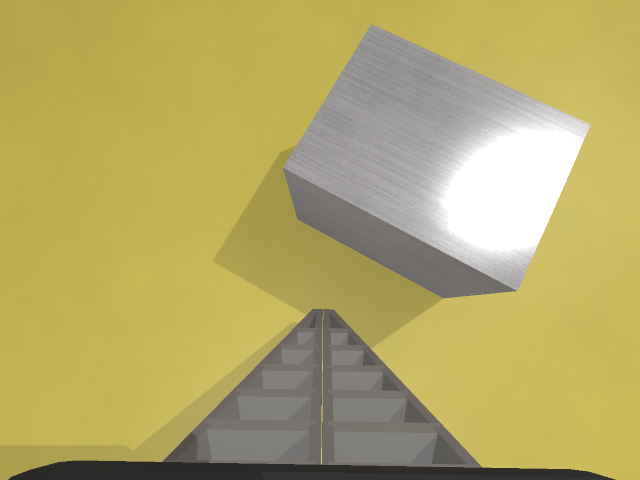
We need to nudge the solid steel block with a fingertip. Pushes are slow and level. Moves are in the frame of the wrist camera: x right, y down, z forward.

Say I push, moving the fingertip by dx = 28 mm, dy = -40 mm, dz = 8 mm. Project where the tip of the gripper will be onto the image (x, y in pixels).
(393, 211)

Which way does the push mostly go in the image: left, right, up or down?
up

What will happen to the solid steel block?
It slides along with almost no turn.

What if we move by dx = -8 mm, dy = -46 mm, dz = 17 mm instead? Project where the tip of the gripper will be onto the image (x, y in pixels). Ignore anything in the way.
(304, 199)

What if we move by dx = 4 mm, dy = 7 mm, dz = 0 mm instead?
(332, 333)

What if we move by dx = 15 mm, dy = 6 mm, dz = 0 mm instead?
(362, 330)

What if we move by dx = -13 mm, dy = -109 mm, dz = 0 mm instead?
(289, 25)
